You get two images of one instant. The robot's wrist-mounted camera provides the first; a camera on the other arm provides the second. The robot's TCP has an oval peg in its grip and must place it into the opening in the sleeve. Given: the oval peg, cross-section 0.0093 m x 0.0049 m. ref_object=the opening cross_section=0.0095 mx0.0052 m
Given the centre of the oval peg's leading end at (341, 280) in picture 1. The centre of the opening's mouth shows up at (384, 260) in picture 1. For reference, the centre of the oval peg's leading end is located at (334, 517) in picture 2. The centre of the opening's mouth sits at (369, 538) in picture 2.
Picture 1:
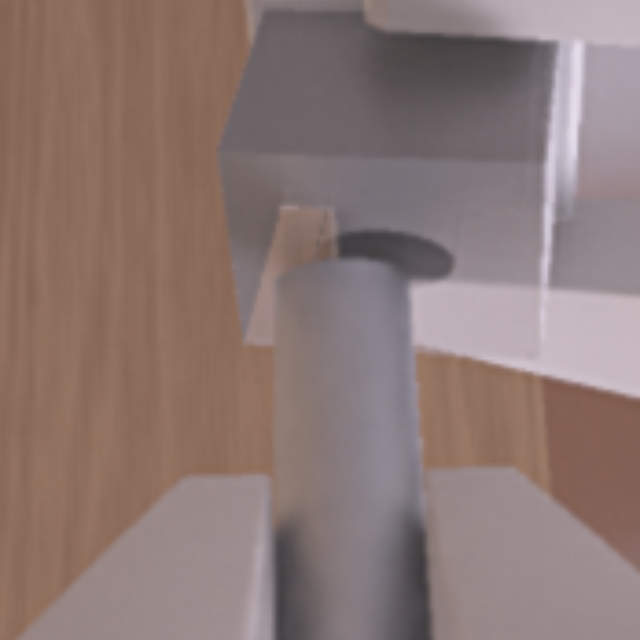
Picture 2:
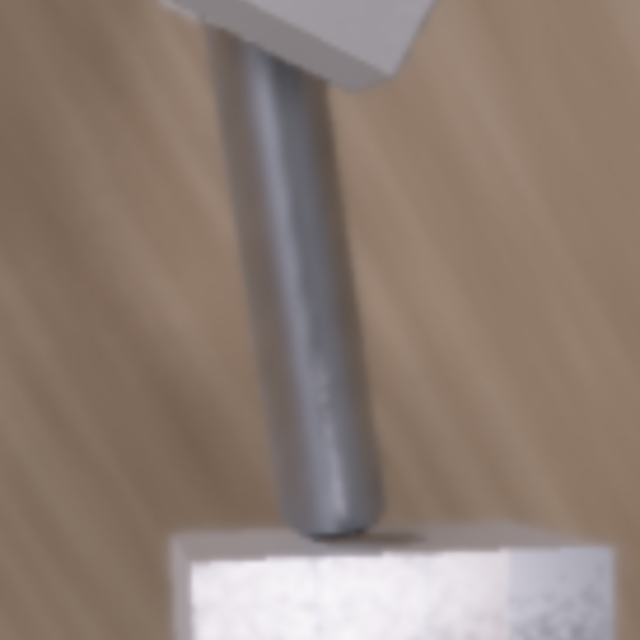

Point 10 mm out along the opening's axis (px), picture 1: (363, 361)
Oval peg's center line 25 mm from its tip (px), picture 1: (351, 595)
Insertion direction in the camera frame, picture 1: [0.16, -0.72, 0.67]
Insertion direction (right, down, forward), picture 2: [0.03, 0.99, 0.14]
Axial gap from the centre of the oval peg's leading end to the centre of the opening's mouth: 0.9 mm
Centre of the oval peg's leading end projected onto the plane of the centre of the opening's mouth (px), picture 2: (335, 536)
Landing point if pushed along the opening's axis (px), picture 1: (343, 271)
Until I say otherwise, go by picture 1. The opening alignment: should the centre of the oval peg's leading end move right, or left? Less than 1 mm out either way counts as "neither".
Right
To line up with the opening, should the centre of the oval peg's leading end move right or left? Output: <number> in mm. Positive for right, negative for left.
2.6
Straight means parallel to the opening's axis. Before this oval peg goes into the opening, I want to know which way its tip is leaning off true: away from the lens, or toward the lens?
Toward the lens
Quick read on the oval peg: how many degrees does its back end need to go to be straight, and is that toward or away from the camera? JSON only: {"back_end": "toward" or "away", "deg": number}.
{"back_end": "toward", "deg": 6}
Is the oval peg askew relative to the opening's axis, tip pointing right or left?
Left
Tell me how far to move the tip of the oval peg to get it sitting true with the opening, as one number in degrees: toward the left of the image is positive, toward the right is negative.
-11°
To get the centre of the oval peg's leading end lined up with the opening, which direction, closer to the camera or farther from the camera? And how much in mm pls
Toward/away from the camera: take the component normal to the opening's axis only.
Closer, 1.8 mm
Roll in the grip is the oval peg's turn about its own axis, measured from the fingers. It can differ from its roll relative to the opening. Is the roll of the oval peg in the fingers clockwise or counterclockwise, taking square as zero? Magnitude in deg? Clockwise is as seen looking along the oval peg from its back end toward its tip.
0°
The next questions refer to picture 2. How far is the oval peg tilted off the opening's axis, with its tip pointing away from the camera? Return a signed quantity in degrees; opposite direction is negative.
10
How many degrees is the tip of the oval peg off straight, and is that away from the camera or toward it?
10°, away from the camera
